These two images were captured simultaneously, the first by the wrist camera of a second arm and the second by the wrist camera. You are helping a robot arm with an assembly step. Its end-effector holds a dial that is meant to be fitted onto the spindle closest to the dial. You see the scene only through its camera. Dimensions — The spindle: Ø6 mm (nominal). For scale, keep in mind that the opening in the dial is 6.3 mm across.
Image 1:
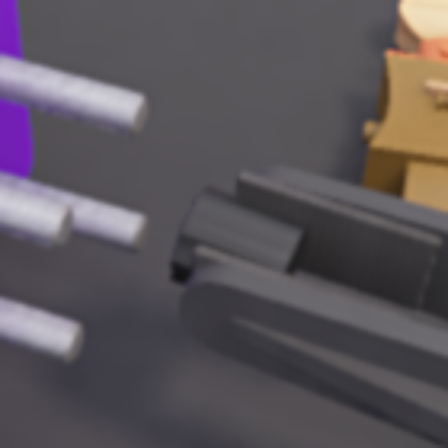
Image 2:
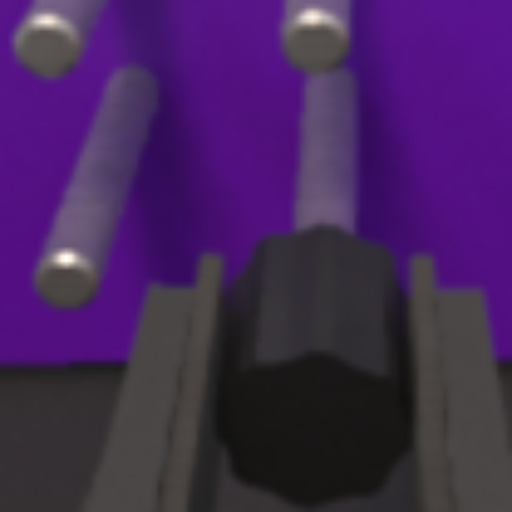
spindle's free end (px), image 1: (143, 235)
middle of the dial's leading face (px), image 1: (189, 233)
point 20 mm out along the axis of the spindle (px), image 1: (263, 272)
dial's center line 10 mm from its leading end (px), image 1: (249, 257)
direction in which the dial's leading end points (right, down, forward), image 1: [-0.92, -0.37, 0.15]
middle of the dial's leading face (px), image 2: (319, 295)
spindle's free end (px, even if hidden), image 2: (322, 283)
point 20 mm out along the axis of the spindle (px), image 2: (316, 418)
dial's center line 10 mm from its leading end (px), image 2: (315, 373)
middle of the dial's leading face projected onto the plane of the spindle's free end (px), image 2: (321, 249)
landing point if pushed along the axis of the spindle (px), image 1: (142, 219)

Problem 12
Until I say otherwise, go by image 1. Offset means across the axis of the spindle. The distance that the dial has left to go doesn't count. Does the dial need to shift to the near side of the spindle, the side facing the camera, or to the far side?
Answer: far

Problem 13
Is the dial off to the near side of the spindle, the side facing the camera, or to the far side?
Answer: near

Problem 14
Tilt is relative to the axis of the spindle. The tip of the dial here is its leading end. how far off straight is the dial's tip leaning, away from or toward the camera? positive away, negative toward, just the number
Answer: -4°

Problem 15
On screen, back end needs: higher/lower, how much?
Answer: Higher, 4°

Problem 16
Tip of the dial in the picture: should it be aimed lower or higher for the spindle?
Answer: lower
